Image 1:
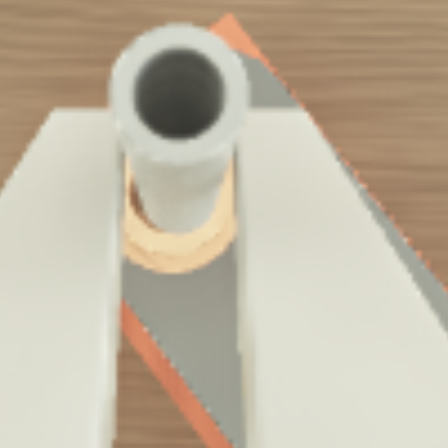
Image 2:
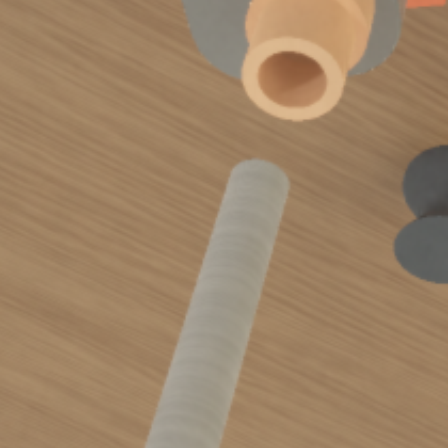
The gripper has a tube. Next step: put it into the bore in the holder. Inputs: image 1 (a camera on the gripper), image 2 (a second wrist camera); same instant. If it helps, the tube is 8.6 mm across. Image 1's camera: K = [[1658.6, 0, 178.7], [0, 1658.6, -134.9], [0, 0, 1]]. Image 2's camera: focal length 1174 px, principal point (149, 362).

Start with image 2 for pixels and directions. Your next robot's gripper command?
Shift the tube 2.8 mm away from the viewer. Then push it straight in.
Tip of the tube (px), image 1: (179, 196)
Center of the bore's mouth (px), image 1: (171, 190)
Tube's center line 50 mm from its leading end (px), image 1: (179, 158)
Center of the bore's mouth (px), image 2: (292, 80)
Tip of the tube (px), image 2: (259, 181)
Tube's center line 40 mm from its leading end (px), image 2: (194, 404)
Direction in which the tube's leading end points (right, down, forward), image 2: [0.25, -0.78, 0.58]
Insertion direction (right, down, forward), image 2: [0.25, -0.78, 0.58]
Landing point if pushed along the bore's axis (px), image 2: (293, 66)
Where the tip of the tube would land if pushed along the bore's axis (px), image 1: (179, 210)
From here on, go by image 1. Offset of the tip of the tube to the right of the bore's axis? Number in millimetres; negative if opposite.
1.1
